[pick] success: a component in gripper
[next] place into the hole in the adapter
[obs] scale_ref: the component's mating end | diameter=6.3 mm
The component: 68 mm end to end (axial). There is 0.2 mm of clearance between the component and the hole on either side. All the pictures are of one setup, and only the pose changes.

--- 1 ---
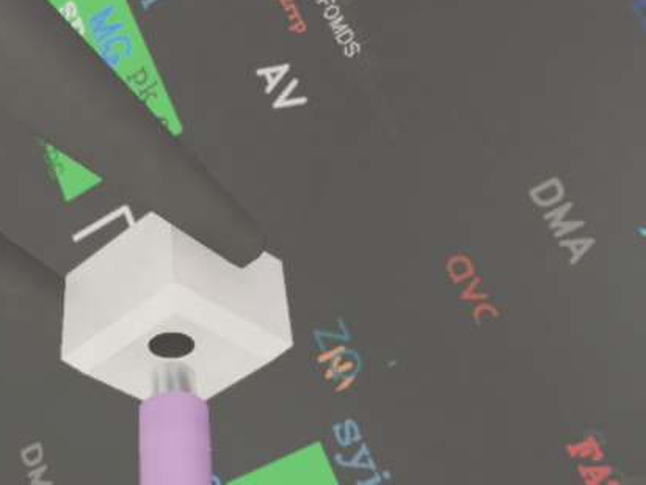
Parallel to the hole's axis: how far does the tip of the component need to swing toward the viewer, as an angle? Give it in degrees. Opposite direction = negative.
0

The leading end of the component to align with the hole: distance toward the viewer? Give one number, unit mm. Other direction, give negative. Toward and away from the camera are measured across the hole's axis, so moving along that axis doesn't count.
0
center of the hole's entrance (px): (171, 345)

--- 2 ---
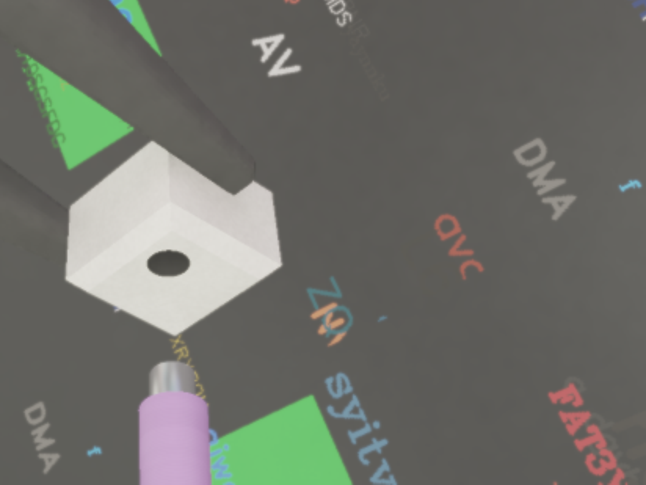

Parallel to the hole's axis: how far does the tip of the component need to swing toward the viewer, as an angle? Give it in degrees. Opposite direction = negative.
0

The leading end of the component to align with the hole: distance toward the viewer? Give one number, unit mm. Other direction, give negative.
0
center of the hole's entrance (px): (168, 263)

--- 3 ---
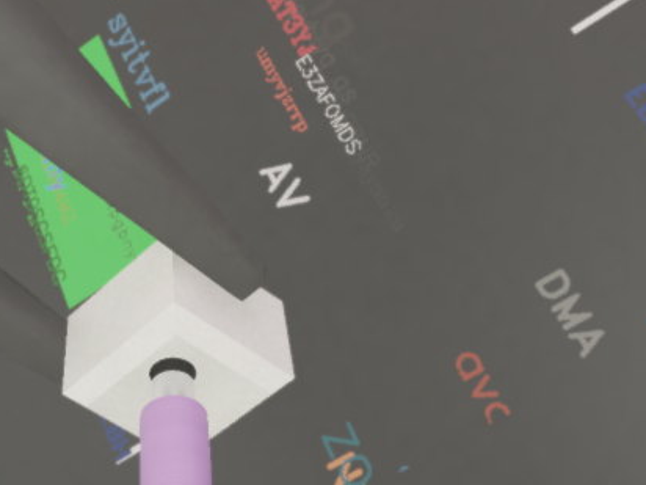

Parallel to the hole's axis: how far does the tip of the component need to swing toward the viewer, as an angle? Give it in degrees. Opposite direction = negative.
0

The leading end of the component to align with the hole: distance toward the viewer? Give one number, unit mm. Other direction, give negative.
0
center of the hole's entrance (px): (172, 373)

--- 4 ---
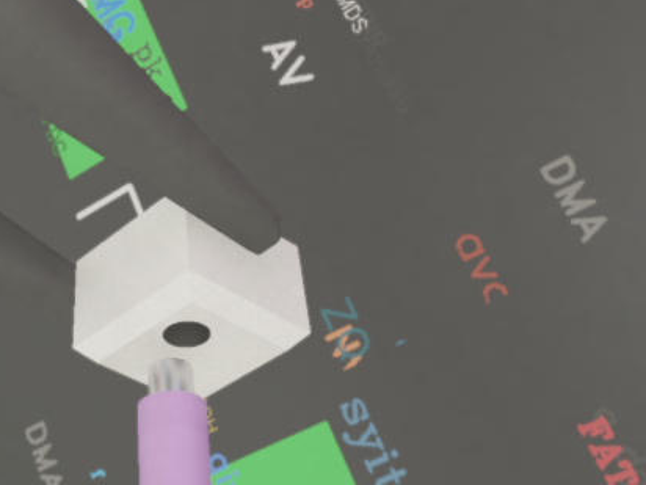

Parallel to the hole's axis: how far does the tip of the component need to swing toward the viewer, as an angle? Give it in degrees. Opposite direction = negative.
-3

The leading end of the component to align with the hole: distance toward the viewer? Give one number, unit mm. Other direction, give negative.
3
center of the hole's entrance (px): (186, 334)

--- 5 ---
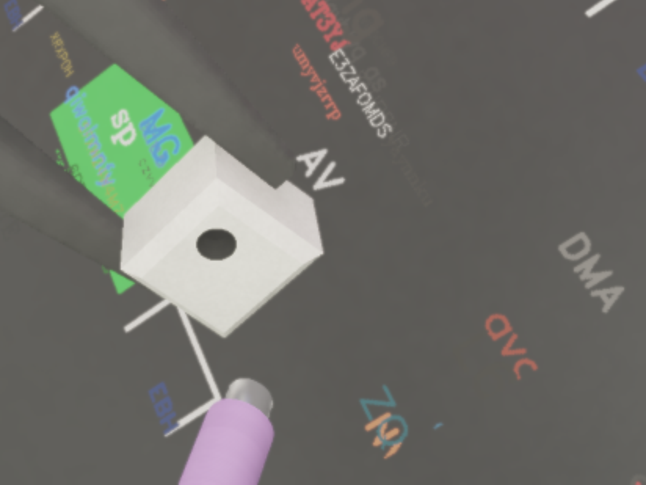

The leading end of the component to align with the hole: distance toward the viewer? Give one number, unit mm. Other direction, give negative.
3
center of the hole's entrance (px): (216, 244)

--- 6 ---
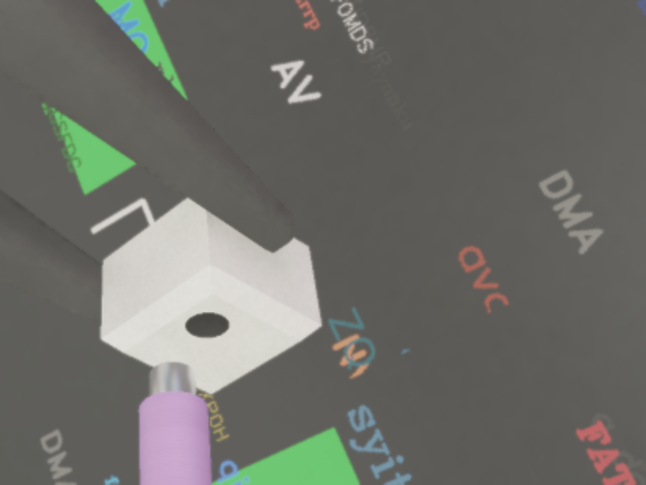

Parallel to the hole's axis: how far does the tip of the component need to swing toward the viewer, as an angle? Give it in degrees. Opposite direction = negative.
0

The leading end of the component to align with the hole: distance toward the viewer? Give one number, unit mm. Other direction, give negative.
-5
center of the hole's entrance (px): (207, 325)

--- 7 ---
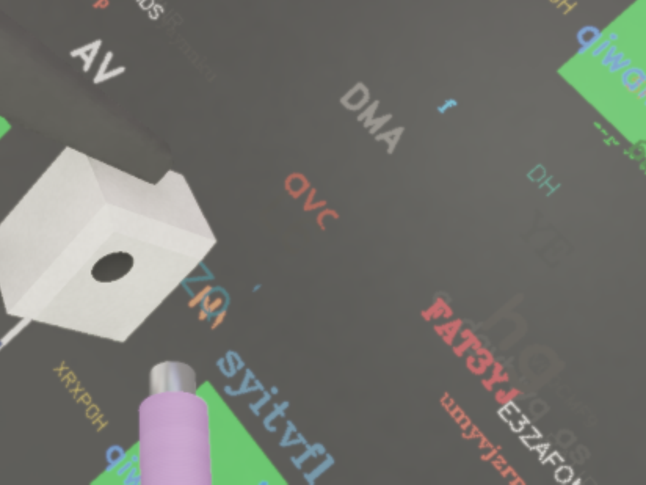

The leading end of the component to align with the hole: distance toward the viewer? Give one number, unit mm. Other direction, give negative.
4
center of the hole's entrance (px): (112, 267)

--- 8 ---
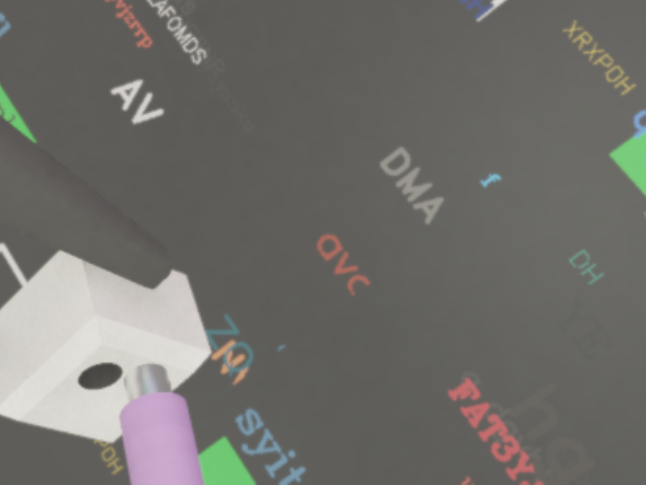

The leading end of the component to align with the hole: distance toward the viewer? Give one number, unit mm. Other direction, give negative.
-6
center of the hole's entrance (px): (100, 376)
